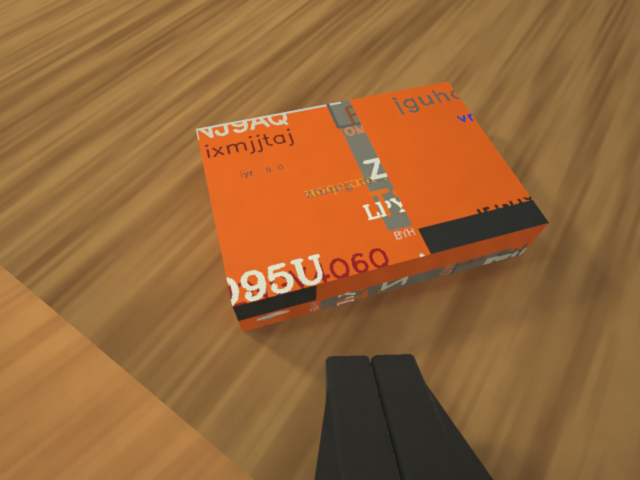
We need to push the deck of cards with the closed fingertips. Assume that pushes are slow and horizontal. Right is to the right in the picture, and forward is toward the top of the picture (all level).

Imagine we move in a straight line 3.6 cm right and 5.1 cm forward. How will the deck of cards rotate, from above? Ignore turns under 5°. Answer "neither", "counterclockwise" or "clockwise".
counterclockwise

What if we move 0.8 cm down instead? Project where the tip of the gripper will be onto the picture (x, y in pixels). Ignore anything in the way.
(364, 396)
